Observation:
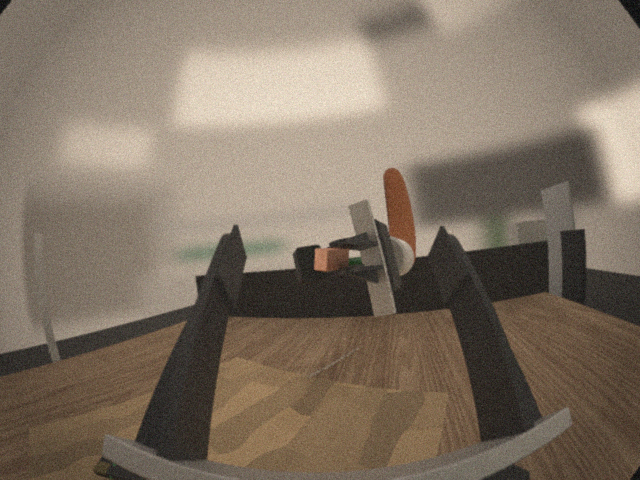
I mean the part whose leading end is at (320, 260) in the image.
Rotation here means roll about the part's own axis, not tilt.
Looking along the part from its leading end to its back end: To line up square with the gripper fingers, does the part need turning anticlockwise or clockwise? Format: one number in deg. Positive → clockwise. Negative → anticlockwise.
-20.0
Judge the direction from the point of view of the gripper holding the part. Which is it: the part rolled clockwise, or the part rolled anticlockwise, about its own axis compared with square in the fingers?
Anticlockwise
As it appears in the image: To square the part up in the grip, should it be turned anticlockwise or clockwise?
Anticlockwise
